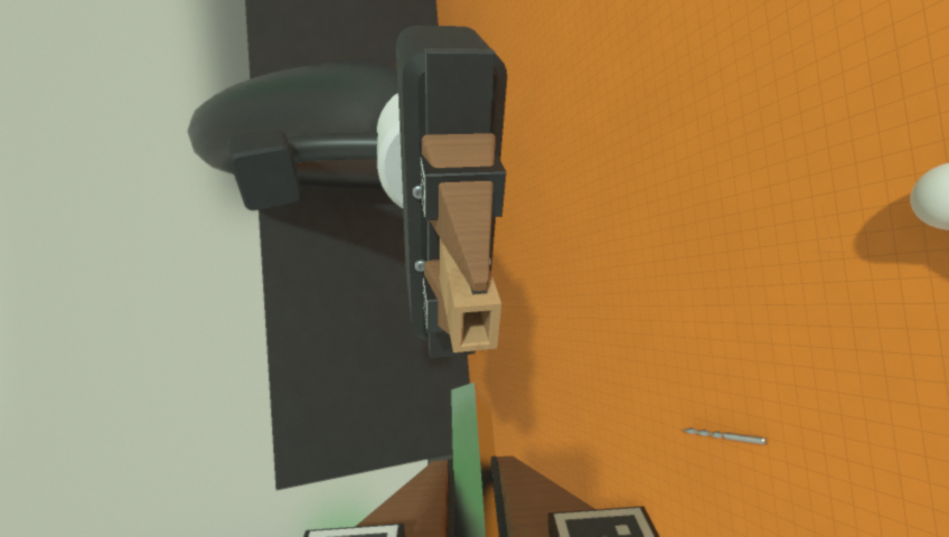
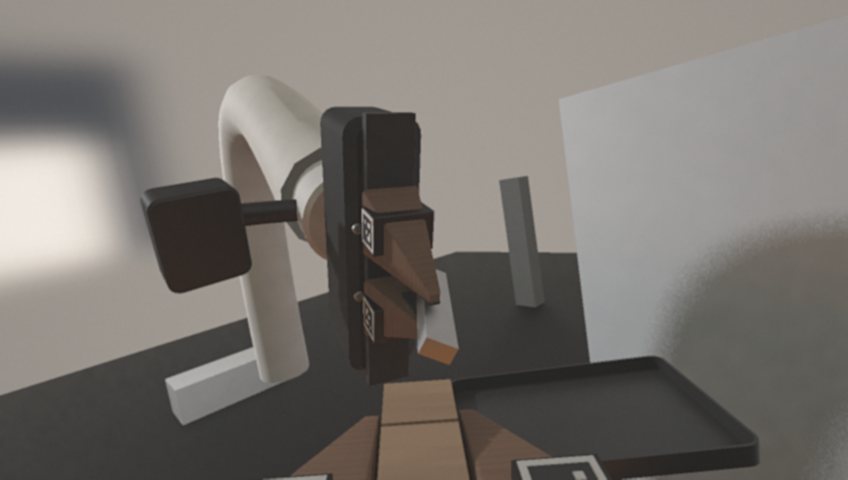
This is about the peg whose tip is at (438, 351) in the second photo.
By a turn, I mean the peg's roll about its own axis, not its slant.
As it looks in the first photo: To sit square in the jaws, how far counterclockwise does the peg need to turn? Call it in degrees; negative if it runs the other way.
-22
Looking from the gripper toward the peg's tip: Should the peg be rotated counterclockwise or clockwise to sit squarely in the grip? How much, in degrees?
Clockwise, 22 deg
